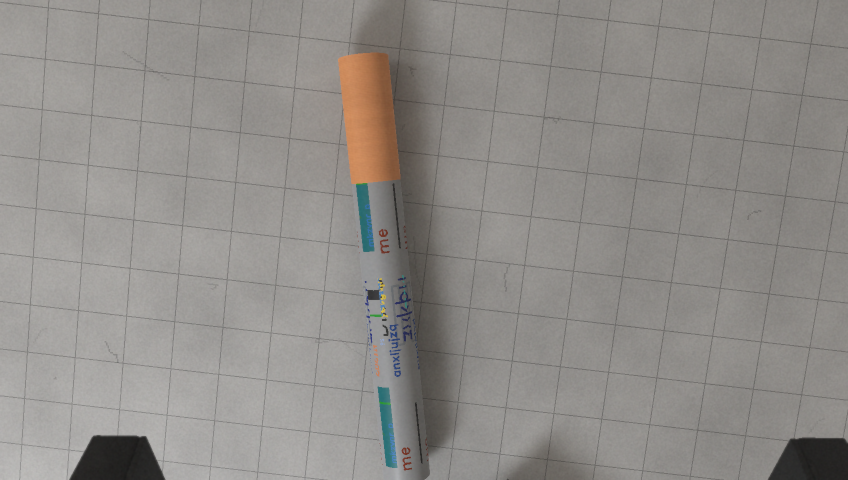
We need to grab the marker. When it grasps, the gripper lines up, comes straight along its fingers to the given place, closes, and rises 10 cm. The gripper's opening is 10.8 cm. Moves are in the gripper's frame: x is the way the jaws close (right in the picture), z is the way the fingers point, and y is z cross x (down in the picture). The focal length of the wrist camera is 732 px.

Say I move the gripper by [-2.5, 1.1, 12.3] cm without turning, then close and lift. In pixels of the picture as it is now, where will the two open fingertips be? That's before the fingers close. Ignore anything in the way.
[197, 131] and [544, 130]

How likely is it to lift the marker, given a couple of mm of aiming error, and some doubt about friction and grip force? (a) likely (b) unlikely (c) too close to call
b
